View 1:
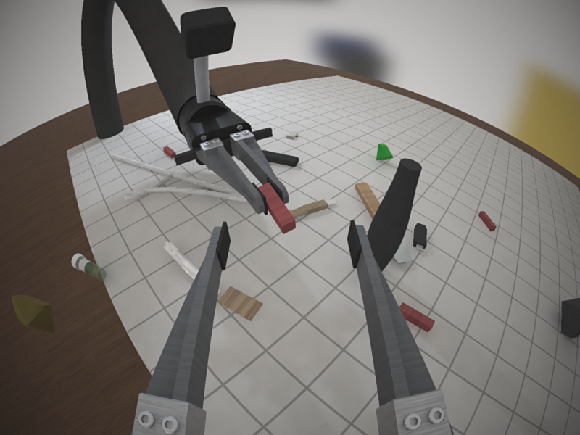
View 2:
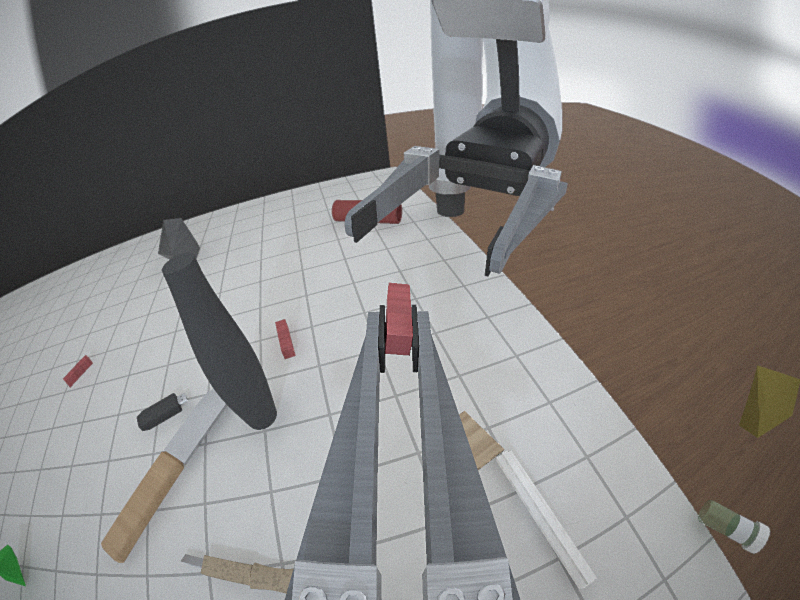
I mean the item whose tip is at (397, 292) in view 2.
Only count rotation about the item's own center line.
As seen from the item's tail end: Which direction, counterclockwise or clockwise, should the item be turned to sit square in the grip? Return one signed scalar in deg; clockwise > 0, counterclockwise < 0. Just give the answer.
-6.9
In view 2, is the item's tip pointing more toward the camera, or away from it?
away
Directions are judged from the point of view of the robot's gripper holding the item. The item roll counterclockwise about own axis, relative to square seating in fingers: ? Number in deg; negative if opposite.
-6.9
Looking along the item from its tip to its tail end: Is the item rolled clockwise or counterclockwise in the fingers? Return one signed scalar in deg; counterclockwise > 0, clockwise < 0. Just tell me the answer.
6.9
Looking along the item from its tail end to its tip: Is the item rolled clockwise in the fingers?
yes
